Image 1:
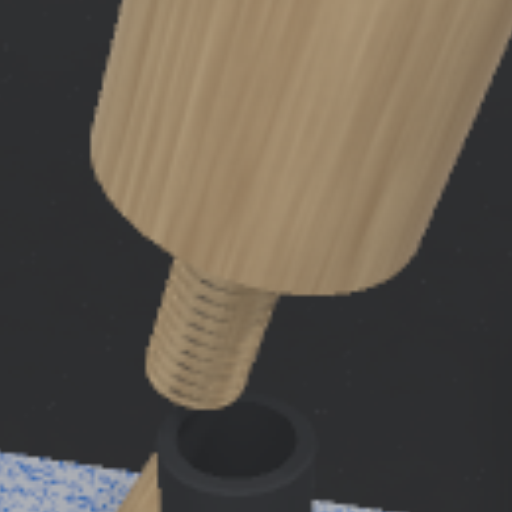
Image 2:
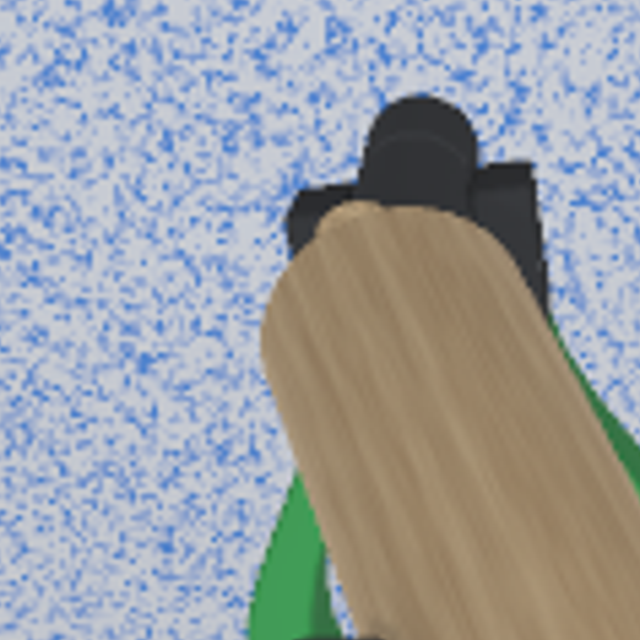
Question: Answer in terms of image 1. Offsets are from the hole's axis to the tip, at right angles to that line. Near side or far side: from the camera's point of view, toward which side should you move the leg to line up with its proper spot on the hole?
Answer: Near side

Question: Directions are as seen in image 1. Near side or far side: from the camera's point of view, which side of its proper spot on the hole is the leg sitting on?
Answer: Far side

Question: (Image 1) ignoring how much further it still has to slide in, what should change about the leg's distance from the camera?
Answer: make it closer

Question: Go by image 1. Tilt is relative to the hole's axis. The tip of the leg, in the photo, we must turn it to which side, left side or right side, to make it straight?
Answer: right

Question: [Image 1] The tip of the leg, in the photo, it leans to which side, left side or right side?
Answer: left

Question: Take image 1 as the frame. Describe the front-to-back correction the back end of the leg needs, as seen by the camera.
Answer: Leaning away from the camera

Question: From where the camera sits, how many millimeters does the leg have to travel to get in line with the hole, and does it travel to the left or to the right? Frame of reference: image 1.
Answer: 3.9 mm, to the right

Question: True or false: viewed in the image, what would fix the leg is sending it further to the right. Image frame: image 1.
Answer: True

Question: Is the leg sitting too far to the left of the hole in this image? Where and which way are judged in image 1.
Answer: Yes
